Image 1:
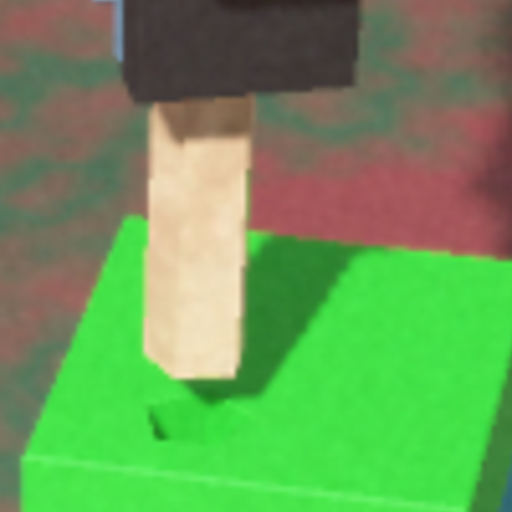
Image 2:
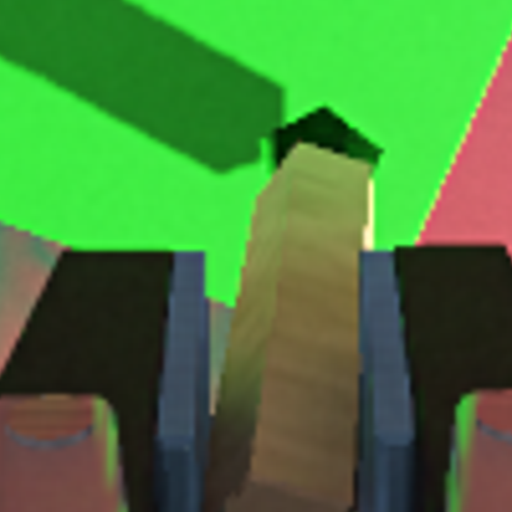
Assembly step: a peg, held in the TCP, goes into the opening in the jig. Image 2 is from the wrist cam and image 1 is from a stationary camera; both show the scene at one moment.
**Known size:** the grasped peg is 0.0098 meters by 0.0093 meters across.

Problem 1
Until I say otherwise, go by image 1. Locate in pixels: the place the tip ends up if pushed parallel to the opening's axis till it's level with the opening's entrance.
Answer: (195, 417)
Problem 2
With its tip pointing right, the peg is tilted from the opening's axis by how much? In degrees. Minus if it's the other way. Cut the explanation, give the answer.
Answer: -1
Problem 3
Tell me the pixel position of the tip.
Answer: (196, 360)
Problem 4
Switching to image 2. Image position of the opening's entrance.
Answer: (318, 164)
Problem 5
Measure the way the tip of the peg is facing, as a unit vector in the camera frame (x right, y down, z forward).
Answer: [0.06, -0.24, 0.97]
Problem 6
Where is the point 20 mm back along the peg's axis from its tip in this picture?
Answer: (306, 304)
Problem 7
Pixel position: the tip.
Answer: (319, 197)
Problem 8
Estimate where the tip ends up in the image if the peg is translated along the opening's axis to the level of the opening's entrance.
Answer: (317, 165)
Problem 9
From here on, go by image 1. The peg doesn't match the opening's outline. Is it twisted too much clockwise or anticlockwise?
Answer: anticlockwise
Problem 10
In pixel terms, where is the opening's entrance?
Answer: (196, 417)
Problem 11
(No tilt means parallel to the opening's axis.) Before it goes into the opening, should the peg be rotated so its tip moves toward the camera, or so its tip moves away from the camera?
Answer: It should be rotated so its tip moves away from the camera.
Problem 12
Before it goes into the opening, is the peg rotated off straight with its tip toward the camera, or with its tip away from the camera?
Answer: It's rotated with its tip toward the camera.
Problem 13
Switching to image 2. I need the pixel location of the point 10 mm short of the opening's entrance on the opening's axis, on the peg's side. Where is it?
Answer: (320, 215)
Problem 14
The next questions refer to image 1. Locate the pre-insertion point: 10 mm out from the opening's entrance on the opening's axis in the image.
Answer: (198, 326)
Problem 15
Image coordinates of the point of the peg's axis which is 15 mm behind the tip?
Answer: (203, 214)
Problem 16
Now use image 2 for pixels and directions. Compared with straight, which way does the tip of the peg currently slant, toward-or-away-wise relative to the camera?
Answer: Away from the camera
